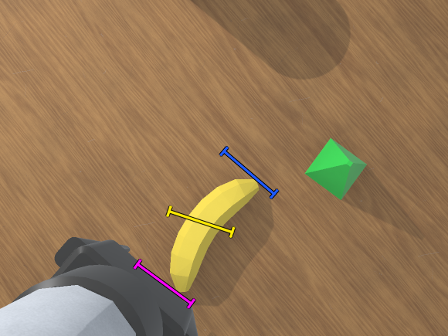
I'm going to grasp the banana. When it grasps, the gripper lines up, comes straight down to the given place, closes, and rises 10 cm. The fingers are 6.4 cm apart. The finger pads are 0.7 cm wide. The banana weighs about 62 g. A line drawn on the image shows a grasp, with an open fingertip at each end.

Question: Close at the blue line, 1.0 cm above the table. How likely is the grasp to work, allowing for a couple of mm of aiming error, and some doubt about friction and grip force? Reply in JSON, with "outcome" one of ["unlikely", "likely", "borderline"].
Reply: {"outcome": "unlikely"}
